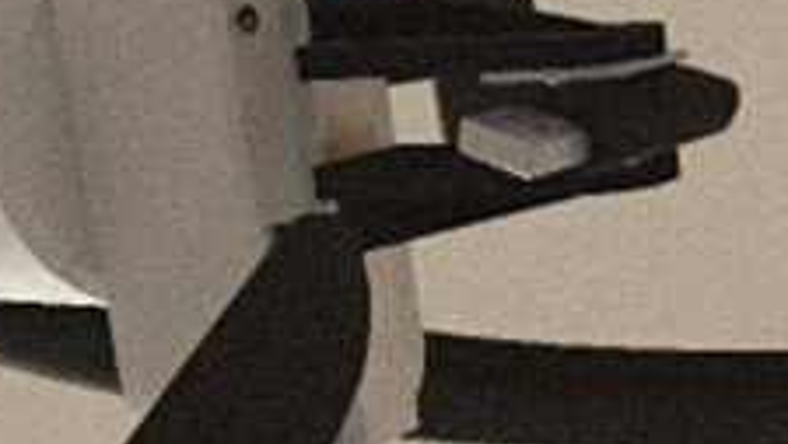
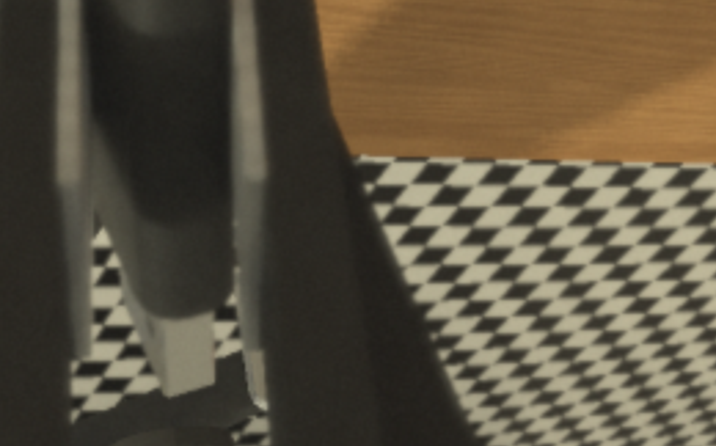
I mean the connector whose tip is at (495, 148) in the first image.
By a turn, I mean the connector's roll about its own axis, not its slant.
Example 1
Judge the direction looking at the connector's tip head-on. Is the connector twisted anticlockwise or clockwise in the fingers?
clockwise

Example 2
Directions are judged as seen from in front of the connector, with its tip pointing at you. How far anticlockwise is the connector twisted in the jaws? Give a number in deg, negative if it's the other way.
-17.6

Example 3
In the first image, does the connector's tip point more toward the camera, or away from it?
toward
